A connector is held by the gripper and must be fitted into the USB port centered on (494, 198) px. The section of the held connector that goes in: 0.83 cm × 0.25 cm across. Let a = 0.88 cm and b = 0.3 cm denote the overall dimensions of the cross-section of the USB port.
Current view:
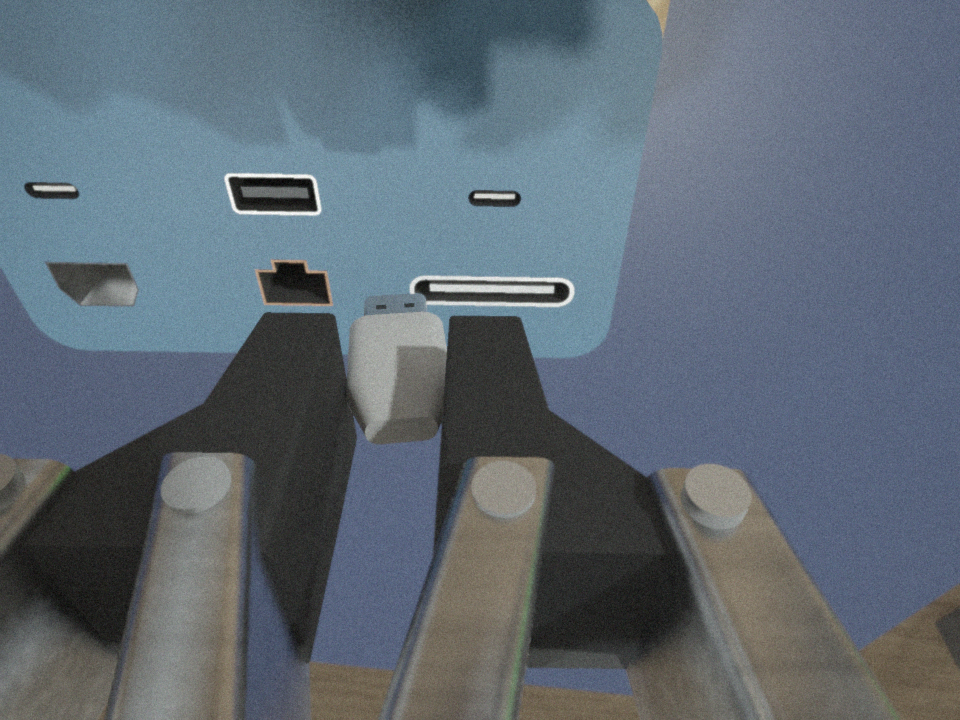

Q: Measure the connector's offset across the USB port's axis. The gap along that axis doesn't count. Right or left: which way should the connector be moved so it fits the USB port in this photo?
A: right
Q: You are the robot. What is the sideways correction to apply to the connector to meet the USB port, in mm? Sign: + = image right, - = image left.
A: +13 mm
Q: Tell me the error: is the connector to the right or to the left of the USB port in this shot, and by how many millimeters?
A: To the left, 13 millimeters
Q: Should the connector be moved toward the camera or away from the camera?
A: toward the camera
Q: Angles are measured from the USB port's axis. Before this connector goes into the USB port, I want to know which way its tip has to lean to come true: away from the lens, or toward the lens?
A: Toward the lens
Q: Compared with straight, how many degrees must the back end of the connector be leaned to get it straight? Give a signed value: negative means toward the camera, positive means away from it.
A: +7.3°
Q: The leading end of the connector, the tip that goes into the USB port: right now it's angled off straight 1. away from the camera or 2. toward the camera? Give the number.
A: 1
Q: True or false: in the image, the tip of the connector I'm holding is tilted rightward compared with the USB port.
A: False
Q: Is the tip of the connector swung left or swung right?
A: It's swung left.
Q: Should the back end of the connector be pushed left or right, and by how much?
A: Left, 7.5°
